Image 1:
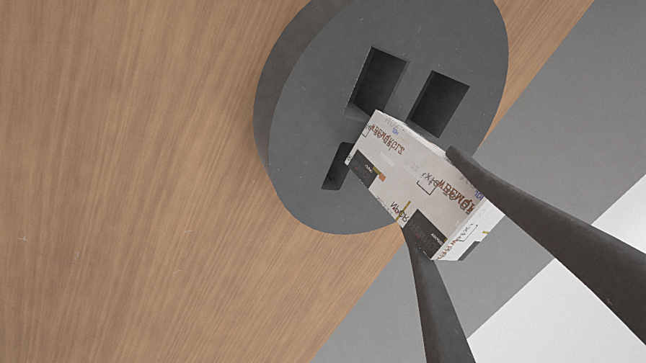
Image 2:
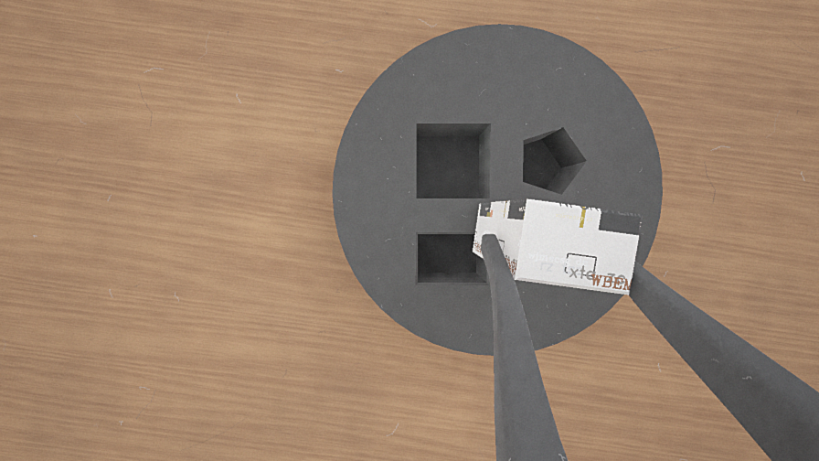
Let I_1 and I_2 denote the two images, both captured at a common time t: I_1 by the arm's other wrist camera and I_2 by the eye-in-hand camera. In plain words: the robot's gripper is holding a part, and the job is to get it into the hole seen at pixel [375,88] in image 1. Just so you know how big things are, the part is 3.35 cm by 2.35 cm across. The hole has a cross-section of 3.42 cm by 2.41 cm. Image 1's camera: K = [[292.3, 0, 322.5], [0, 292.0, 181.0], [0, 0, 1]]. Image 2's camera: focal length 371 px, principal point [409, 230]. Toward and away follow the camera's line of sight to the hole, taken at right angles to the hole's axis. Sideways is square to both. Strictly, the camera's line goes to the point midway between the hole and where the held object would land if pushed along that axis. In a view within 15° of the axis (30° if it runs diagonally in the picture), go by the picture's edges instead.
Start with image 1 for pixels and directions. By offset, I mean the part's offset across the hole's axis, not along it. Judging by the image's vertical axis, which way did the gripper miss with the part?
Down
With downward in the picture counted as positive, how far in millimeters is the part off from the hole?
+22.5 mm
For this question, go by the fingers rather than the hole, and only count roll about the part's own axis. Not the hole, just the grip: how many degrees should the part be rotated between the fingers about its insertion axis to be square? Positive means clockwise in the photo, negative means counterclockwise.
-8°
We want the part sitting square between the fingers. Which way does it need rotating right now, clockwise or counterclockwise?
It needs rotating counterclockwise, by 8°.
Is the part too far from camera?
Yes
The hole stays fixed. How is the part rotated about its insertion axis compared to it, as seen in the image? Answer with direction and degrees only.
clockwise 8 degrees
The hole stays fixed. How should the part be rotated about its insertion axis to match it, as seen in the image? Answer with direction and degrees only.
counterclockwise 8 degrees
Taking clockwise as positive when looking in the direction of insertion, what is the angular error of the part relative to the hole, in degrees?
8°
